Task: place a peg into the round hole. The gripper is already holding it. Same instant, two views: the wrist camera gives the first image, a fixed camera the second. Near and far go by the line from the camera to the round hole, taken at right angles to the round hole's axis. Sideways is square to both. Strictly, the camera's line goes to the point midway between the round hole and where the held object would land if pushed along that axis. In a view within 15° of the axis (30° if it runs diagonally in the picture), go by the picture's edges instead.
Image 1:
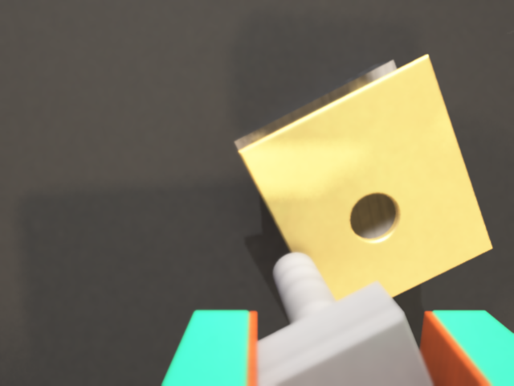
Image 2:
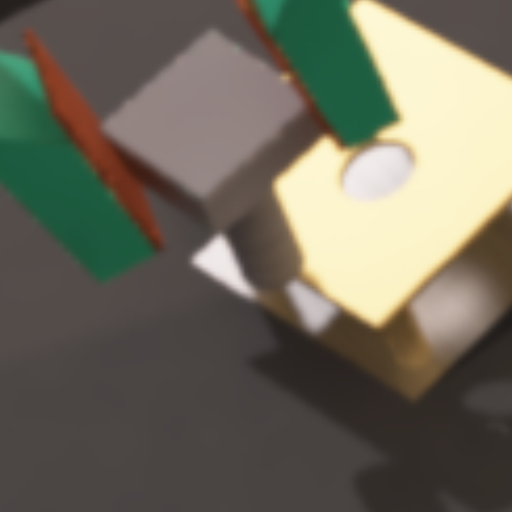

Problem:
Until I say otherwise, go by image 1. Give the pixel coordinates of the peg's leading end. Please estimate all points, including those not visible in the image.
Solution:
[293, 270]
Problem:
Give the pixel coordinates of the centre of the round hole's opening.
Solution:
[374, 218]
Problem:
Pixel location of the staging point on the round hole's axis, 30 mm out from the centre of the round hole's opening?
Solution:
[462, 288]
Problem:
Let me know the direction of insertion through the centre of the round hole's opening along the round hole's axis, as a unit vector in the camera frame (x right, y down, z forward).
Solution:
[-0.09, -0.25, 0.96]
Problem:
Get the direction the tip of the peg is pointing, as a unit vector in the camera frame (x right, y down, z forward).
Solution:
[-0.16, -0.33, 0.93]
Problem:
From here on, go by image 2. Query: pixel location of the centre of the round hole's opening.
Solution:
[377, 169]
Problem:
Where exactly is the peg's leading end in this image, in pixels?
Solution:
[273, 267]
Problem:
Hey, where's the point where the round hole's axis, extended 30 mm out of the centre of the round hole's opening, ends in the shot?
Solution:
[303, 22]
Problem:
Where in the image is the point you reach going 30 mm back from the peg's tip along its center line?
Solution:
[213, 129]
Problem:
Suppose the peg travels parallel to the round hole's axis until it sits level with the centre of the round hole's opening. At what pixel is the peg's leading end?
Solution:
[278, 275]
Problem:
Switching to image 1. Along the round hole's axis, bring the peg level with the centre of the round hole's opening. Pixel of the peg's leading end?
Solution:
[292, 266]
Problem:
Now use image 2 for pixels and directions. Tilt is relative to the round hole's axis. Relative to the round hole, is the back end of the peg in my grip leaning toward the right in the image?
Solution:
Yes
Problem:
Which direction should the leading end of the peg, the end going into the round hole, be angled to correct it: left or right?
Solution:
right
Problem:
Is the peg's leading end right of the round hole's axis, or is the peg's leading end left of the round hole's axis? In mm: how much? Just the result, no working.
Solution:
Left, 18.5 mm
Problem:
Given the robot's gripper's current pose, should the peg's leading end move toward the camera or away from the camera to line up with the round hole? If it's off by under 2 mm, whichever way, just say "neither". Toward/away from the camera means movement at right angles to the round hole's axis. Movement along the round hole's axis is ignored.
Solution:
Away
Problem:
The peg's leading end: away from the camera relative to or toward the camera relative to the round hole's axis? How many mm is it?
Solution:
Toward, 9.5 mm
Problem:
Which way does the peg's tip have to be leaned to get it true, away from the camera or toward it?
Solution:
Toward
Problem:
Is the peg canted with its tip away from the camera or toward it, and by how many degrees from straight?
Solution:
Tip away from the camera, 5°
